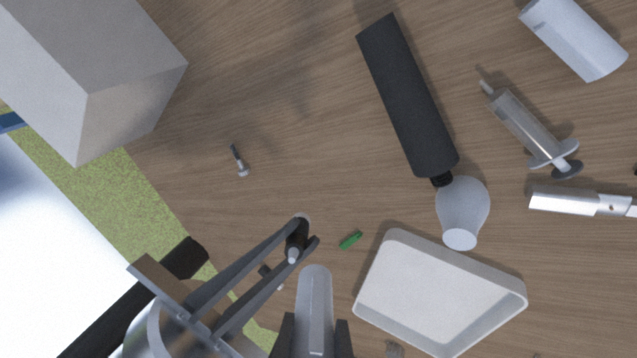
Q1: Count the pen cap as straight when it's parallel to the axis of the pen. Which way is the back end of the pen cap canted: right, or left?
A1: It's canted right.
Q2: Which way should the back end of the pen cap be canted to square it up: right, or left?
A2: It should be canted left.
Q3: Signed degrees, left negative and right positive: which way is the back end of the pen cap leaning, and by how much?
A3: +2°
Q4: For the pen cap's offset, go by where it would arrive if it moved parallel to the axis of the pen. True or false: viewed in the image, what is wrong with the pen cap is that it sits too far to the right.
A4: True
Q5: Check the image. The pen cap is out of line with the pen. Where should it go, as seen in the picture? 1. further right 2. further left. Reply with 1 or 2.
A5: 2
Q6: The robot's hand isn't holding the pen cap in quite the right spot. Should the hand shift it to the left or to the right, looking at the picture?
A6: It should shift it to the left.
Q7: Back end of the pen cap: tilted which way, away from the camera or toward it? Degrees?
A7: Away from the camera, 9°
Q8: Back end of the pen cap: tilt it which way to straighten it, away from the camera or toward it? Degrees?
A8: Toward the camera, 9°
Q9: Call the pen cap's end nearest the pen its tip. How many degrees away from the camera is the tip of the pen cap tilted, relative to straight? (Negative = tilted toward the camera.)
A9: -9°
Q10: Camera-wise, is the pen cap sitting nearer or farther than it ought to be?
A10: farther
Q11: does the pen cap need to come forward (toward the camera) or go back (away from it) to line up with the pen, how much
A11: forward, 6.4 mm
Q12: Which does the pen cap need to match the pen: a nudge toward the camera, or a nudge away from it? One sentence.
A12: It needs a nudge toward the camera.
